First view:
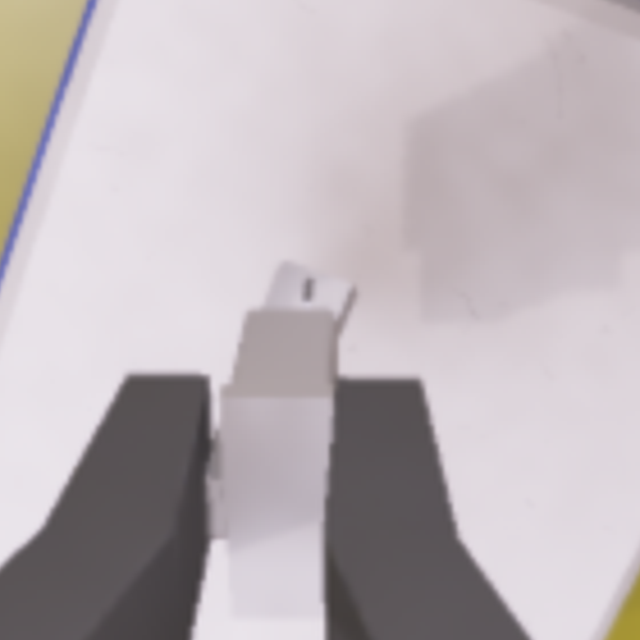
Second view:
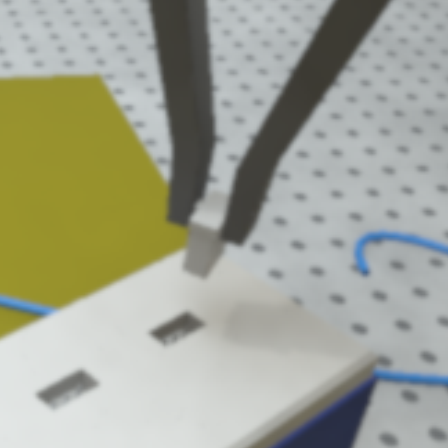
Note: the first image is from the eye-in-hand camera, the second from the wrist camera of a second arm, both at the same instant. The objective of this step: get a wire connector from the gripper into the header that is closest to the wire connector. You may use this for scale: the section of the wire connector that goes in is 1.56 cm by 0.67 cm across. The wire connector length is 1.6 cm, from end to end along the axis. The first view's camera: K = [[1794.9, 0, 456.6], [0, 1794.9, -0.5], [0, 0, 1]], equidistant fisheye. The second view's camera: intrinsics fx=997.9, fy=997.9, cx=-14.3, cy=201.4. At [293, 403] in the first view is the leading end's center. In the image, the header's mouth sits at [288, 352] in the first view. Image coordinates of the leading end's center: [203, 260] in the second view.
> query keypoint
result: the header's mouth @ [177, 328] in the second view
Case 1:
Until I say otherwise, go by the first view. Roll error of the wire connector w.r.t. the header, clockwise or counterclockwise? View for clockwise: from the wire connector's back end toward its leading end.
Counterclockwise

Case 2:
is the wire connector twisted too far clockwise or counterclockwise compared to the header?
counterclockwise

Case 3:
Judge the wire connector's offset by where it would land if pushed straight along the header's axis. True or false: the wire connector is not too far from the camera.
True

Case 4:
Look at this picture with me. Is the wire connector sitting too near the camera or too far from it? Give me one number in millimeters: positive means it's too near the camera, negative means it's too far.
+6 mm
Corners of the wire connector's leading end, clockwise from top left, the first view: [244, 307], [336, 307], [341, 494], [253, 493]
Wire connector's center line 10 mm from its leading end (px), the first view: [285, 468]
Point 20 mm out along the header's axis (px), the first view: [271, 464]
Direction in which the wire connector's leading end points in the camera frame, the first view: [-0.02, -0.24, 0.97]
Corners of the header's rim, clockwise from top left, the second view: [146, 332], [187, 310], [207, 324], [166, 347]
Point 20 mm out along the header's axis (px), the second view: [189, 269]
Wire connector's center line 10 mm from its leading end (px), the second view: [210, 229]
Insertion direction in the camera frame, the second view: [-0.05, 0.83, 0.55]
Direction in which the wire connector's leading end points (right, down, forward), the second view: [-0.05, 0.83, 0.55]
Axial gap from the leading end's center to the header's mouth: 20 mm
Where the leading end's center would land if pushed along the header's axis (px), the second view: [190, 320]
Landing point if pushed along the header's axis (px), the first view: [308, 296]
